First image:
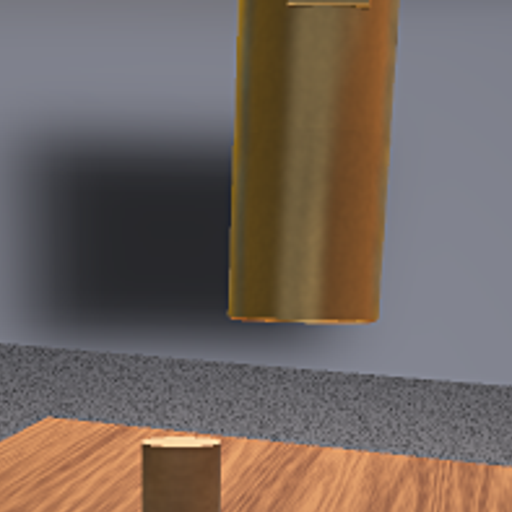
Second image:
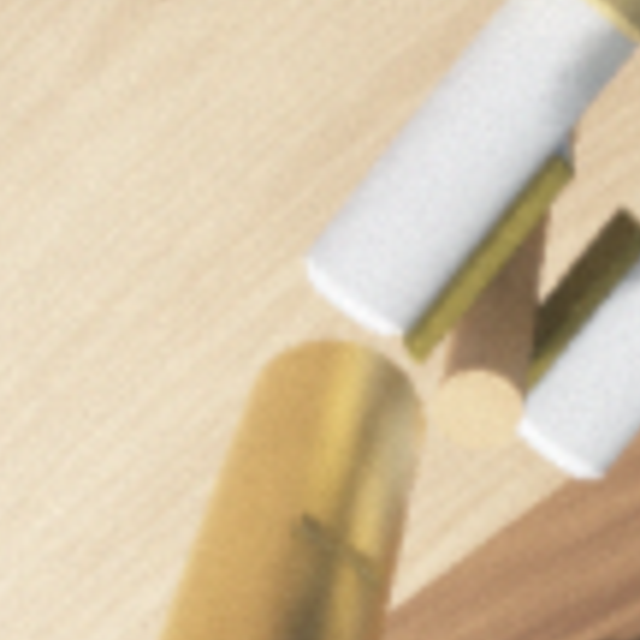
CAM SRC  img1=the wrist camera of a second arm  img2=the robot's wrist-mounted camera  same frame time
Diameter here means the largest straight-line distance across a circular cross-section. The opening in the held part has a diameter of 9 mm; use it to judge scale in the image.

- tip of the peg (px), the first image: [181, 441]
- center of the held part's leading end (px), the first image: [302, 320]
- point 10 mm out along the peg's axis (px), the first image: [181, 344]
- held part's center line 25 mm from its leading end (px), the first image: [315, 57]
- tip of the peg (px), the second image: [478, 411]
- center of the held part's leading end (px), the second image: [335, 419]
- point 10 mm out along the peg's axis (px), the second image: [467, 470]
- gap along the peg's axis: 12.4 mm
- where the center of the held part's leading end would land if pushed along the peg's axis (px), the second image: [356, 347]
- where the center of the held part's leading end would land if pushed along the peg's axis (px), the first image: [298, 439]
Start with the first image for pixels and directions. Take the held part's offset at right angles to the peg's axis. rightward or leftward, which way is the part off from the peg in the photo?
rightward
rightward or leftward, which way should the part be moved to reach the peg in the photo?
leftward
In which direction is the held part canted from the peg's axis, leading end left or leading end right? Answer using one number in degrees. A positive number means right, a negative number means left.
-1
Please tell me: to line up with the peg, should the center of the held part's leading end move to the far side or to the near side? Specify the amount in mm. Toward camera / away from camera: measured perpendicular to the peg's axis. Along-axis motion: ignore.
near side, 2.8 mm
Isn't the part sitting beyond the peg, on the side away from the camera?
Yes
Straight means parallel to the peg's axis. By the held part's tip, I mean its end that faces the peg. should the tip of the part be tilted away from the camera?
no
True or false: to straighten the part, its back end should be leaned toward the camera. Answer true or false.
false
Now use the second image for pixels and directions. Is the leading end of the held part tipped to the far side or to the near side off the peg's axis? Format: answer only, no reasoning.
far side
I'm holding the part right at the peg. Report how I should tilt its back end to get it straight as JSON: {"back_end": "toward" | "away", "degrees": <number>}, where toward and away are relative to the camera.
{"back_end": "away", "degrees": 2}
